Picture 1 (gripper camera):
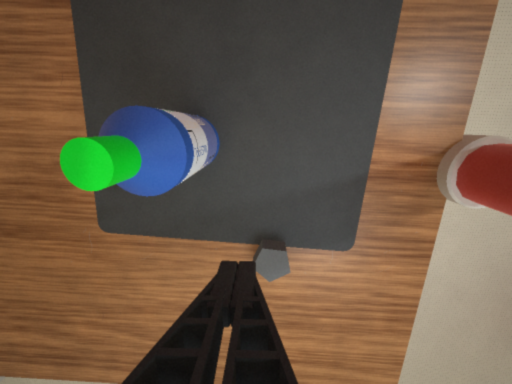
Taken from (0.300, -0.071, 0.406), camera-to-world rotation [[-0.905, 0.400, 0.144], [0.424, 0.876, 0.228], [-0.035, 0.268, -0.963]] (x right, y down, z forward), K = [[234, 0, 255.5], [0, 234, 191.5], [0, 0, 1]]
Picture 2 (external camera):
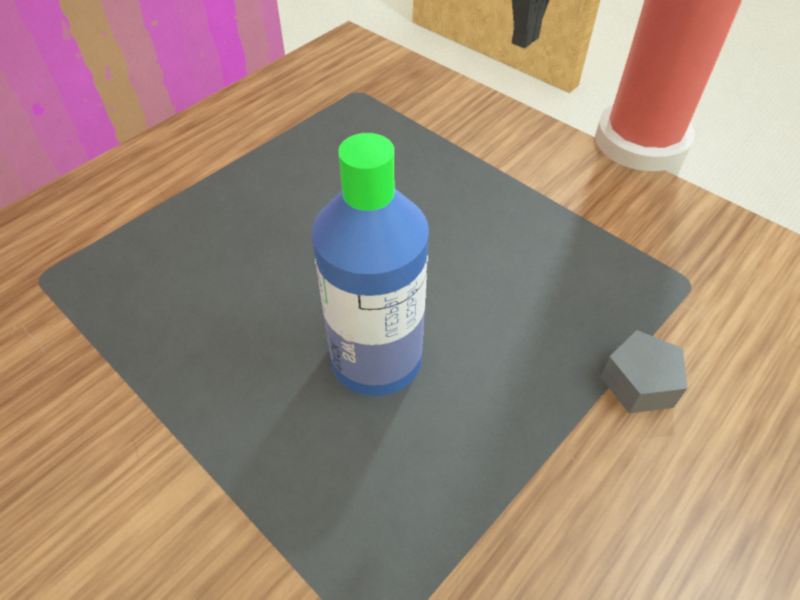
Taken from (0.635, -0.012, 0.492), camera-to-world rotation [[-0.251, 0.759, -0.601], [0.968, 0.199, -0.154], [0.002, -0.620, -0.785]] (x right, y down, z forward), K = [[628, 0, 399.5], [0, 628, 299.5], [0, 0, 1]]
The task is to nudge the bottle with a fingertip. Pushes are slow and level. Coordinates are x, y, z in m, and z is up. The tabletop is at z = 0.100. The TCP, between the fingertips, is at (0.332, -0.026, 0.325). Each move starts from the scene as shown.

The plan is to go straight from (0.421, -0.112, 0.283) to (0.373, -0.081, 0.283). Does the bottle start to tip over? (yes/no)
yes

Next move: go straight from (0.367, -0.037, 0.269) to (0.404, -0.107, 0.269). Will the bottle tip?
Yes

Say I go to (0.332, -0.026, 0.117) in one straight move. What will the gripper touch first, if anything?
Nothing

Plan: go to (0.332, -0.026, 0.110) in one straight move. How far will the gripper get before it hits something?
All the way
